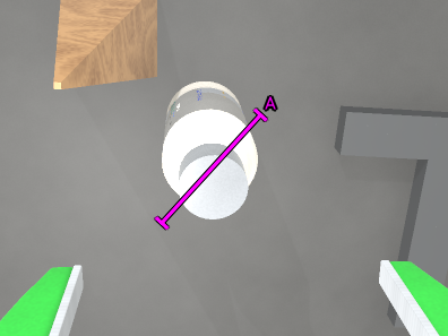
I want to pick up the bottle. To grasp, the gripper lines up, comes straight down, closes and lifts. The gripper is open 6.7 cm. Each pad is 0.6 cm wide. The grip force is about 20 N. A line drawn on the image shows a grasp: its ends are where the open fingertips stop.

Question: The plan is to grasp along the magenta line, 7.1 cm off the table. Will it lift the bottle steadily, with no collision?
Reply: Yes
